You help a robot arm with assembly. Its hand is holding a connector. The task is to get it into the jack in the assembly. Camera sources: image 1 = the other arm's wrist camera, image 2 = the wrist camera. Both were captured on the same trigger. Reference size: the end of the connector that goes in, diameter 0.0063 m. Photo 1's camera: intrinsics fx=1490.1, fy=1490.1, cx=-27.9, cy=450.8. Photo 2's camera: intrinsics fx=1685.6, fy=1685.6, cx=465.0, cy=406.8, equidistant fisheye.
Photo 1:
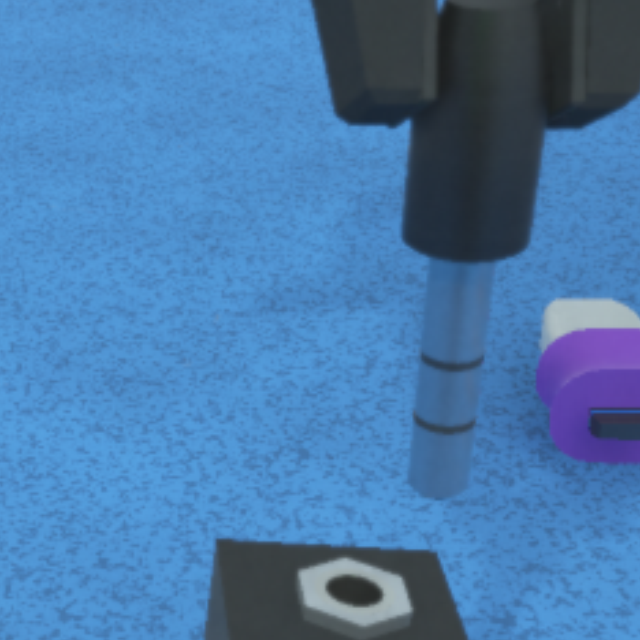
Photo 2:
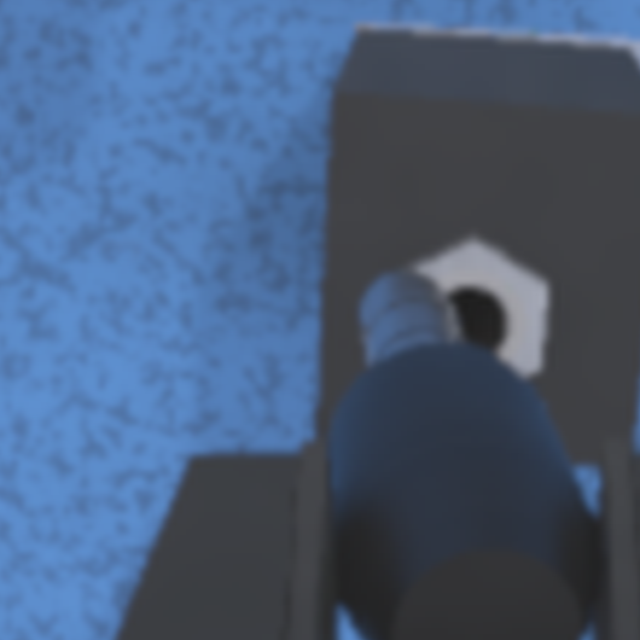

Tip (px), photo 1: [436, 488]
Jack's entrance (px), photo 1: [354, 590]
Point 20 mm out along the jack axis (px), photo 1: [380, 444]
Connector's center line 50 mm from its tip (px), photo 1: [487, 33]
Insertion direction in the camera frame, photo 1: [-0.02, 0.87, 0.49]
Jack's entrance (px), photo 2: [469, 324]
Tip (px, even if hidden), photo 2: [405, 310]
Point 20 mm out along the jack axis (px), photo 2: [470, 412]
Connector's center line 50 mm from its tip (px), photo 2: [479, 602]
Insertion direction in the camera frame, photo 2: [0.00, -0.36, 0.93]
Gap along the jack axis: 0.0186 m
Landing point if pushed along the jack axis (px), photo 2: [413, 240]
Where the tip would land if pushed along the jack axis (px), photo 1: [408, 627]

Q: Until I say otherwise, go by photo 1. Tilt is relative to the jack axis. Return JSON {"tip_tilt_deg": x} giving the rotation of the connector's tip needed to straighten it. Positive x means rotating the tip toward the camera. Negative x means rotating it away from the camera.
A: {"tip_tilt_deg": 5}

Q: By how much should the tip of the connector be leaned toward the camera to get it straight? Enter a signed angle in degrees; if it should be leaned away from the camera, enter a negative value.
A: 5°

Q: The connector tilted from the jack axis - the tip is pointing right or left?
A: Right

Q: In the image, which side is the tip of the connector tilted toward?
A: Right

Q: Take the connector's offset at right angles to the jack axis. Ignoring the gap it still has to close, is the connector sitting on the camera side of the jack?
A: Yes

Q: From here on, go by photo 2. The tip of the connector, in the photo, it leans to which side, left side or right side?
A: left
